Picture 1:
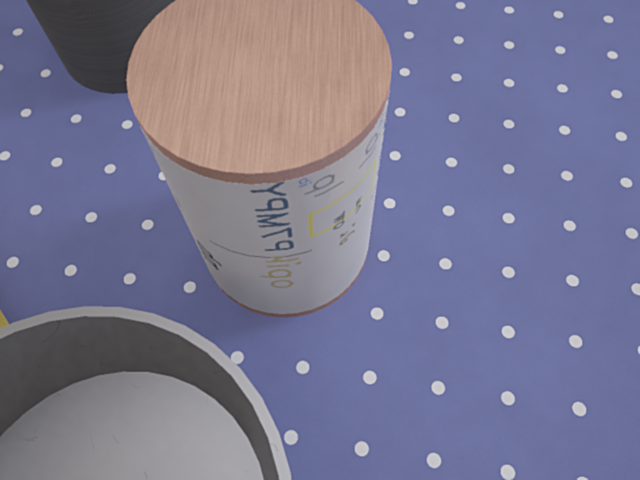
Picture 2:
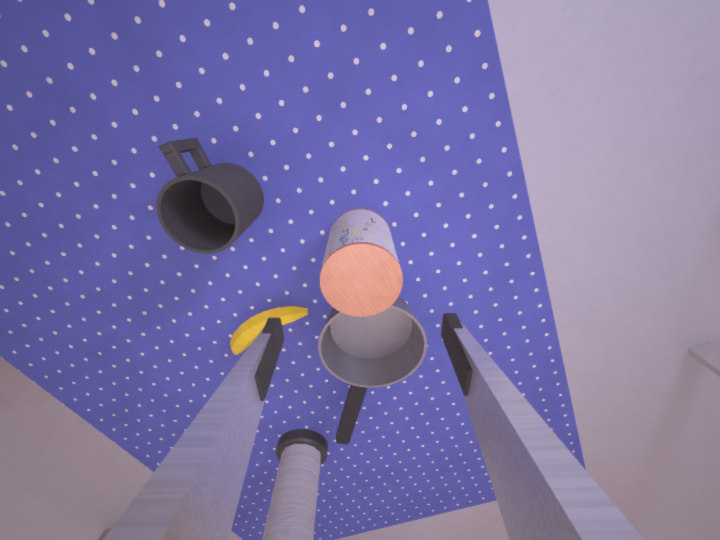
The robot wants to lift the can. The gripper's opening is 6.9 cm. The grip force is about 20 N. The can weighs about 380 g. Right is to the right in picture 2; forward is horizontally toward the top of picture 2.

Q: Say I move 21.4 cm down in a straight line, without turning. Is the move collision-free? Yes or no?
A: Yes
